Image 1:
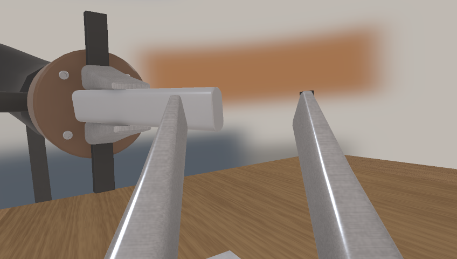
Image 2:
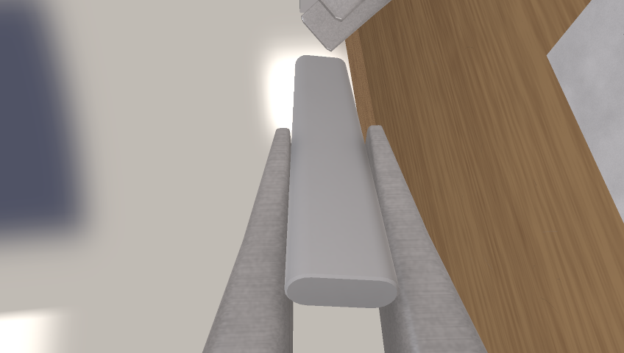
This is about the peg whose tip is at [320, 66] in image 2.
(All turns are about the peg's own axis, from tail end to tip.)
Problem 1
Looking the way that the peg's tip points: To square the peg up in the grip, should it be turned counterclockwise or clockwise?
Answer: Counterclockwise
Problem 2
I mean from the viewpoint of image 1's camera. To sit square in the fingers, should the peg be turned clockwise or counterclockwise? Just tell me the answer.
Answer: Clockwise
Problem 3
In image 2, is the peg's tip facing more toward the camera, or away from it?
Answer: Away
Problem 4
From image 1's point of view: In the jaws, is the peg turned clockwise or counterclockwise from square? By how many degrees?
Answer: 7° counterclockwise
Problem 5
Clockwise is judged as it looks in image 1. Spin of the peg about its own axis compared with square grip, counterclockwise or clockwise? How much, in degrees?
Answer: 7° counterclockwise
